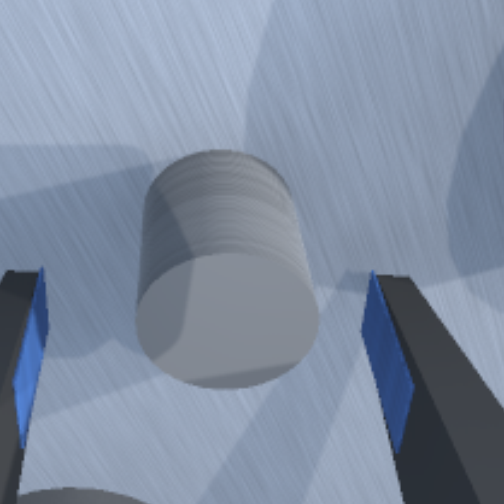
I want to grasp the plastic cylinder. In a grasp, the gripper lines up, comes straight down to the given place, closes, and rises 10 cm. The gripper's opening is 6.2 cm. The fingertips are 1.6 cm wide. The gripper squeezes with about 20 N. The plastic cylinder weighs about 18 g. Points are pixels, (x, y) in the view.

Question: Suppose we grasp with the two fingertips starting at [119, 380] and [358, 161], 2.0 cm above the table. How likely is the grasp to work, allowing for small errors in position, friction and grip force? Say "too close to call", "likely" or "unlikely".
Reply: likely
